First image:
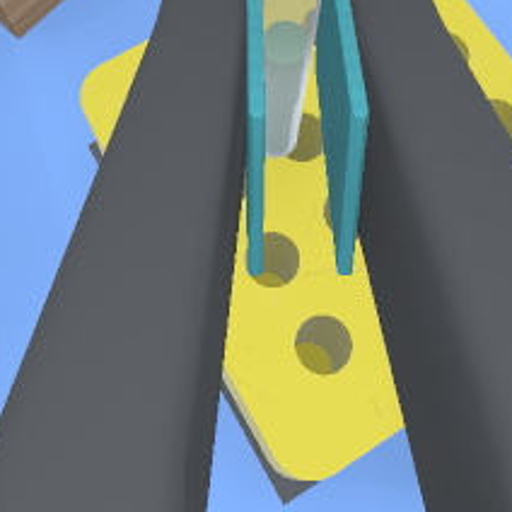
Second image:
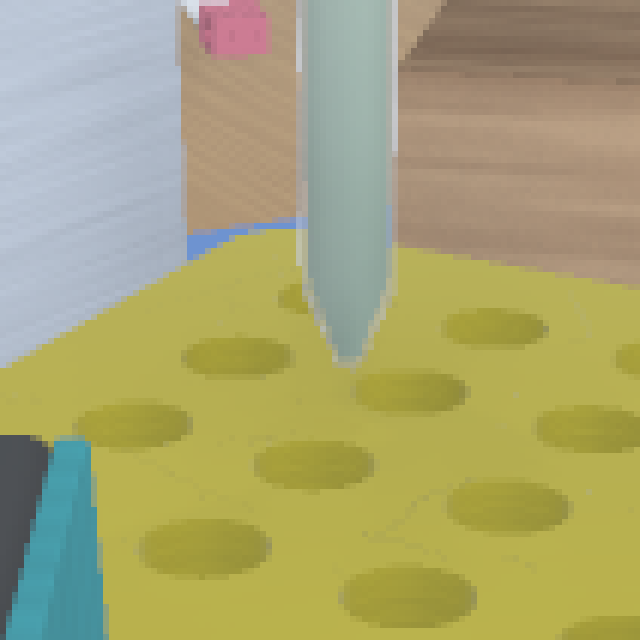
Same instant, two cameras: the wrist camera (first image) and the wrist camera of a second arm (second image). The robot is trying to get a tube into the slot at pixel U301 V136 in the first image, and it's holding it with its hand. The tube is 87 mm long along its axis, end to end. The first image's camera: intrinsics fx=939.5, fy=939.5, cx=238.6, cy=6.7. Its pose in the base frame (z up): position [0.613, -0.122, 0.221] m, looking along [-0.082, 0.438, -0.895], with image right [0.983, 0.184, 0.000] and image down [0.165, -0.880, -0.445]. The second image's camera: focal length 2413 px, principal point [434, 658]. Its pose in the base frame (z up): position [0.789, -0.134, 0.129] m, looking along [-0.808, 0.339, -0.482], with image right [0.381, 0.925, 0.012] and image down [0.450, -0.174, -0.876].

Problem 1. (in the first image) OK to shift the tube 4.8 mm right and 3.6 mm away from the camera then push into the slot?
Yes. It's already straight, so go ahead.
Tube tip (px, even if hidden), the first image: [273, 148]
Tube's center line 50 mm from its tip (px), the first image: [285, 37]
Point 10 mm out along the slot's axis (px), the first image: [304, 118]
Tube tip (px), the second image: [349, 365]
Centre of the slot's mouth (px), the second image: [409, 391]
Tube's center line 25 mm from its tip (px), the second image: [347, 73]
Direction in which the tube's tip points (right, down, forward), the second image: [-0.01, 0.88, 0.48]
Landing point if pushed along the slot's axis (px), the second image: [349, 378]
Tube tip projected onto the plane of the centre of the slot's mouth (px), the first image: [273, 150]
